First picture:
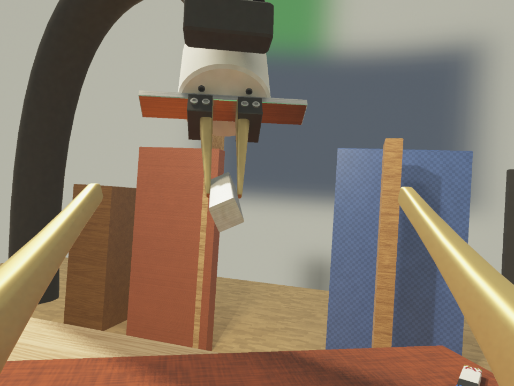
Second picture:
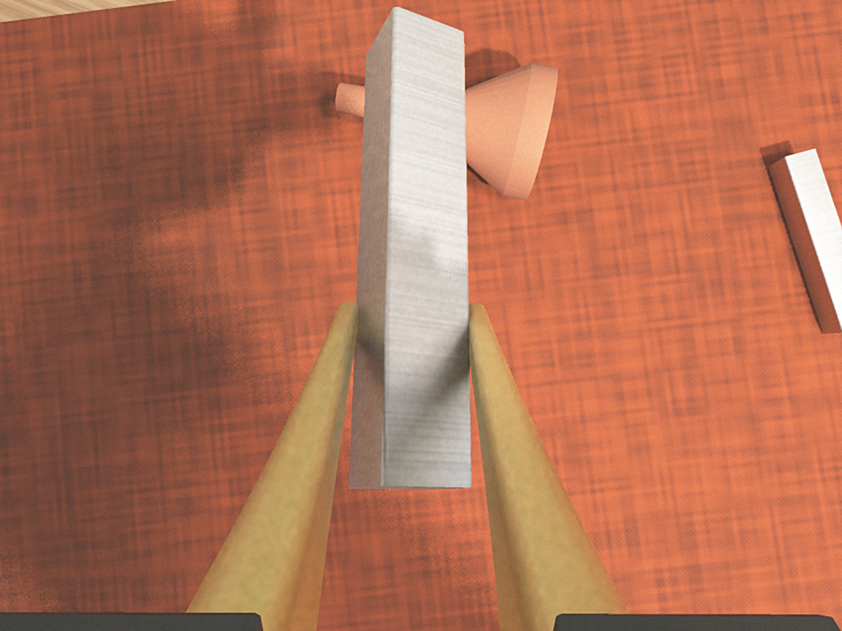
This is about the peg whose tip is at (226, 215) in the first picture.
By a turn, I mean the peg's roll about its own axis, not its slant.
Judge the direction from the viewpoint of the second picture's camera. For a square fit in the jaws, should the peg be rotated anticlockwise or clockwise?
anticlockwise

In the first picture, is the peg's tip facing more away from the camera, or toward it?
toward
